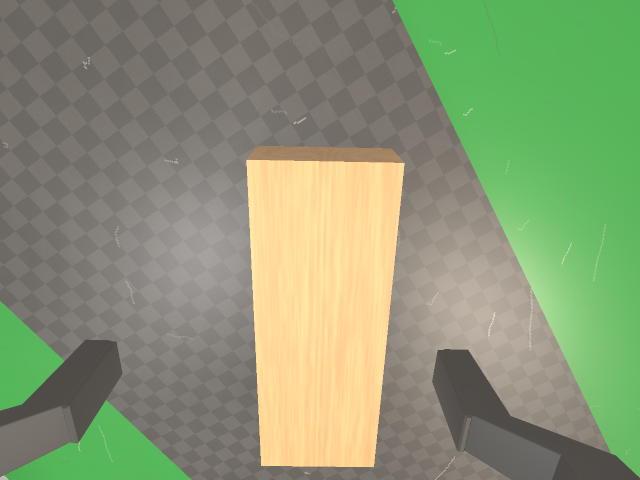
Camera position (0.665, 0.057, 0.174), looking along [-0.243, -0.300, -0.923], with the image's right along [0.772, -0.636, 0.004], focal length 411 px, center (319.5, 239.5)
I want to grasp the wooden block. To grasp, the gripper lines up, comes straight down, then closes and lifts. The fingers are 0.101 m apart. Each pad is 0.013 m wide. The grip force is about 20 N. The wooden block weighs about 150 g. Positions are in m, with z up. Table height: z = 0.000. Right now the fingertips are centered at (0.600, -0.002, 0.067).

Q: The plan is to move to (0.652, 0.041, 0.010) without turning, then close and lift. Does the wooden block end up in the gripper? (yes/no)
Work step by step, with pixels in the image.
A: Open fingertips: (186, 122) and (446, 131)
Their height above the table: 0.010 m
Way in: clear.
Between the pads: nothing. They close 0.003 m to the side of it.
Answer: no

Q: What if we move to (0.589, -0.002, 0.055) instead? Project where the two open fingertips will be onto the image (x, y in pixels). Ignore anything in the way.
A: (115, 350) and (399, 358)

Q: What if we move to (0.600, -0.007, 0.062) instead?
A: (139, 357) and (438, 364)

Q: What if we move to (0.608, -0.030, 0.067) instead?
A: (202, 397) and (500, 405)

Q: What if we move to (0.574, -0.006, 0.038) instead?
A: (118, 348) and (367, 355)

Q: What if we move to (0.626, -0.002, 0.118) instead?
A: (92, 461) and (618, 472)

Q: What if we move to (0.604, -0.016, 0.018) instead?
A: (202, 300) and (431, 306)

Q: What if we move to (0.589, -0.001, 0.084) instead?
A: (66, 412) and (416, 421)
